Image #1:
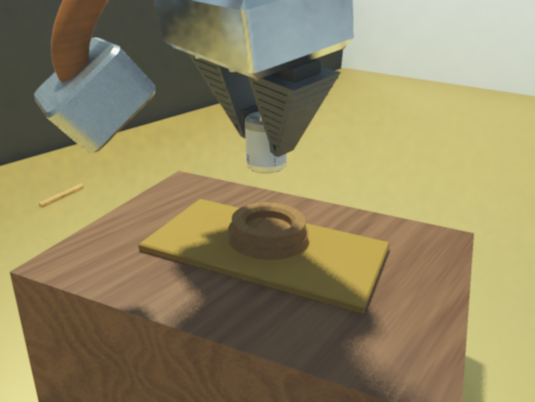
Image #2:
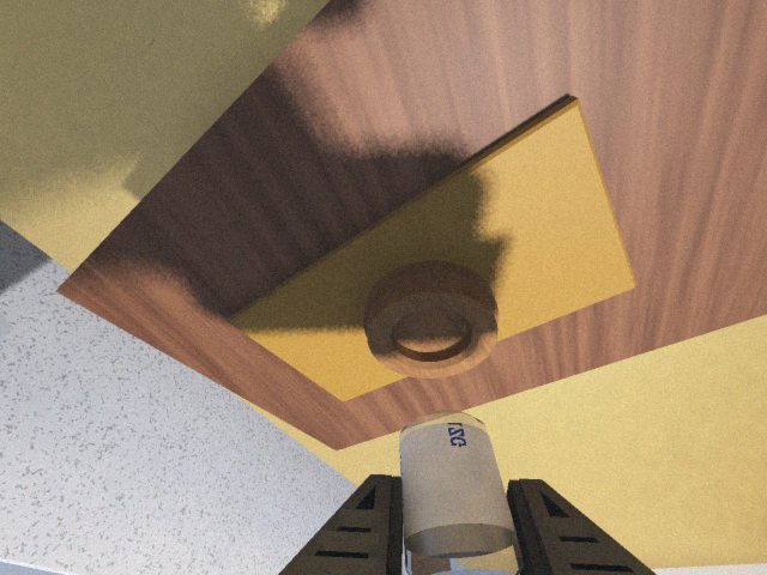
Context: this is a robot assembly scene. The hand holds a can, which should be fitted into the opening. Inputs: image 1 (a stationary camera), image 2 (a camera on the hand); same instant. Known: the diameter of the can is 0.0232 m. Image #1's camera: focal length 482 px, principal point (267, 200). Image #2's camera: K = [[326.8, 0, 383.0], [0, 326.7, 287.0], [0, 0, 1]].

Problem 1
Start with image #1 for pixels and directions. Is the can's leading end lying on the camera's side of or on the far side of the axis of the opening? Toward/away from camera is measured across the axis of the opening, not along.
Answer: camera's side
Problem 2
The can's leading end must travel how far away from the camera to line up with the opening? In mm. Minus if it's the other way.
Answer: +2
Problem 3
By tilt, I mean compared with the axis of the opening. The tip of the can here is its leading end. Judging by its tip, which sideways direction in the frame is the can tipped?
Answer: Right
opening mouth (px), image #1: (268, 218)
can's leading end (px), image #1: (266, 167)
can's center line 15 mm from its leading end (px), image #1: (266, 142)
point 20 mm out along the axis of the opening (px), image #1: (270, 188)
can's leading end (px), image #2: (441, 429)
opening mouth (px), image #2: (431, 341)
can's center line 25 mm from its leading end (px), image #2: (460, 545)
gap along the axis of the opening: 34 mm
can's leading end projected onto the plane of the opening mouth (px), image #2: (431, 334)
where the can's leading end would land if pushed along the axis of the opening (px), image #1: (264, 219)
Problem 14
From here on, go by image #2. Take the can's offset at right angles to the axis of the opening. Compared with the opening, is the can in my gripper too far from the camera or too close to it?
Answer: It's too close to the camera.
